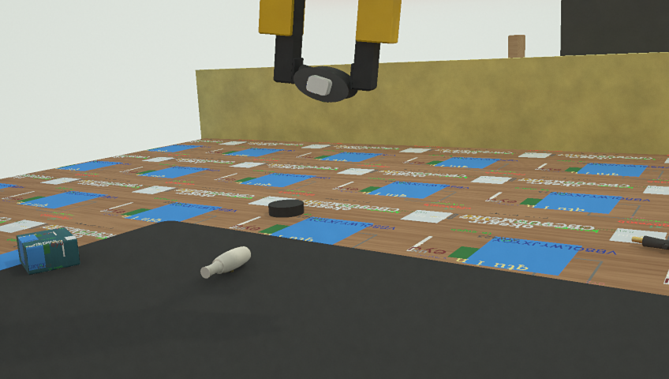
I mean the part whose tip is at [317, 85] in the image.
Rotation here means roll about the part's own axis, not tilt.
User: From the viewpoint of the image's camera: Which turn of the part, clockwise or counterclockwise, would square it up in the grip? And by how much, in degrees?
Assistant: Counterclockwise, 11.9°
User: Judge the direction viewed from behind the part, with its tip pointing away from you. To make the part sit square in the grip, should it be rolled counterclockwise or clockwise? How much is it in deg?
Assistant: Clockwise, 11.9°
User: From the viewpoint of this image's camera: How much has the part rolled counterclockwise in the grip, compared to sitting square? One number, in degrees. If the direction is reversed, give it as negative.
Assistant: -11.9
